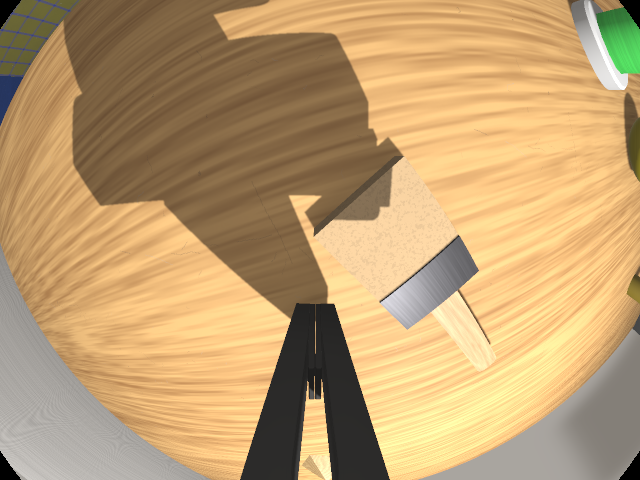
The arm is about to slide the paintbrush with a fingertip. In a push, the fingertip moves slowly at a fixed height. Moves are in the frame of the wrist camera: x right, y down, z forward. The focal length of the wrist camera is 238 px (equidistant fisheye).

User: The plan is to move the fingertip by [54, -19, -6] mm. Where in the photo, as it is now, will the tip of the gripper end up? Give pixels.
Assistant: [423, 284]

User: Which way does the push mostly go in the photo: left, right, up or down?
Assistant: right

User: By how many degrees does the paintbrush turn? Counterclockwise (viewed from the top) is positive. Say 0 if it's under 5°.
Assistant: -17
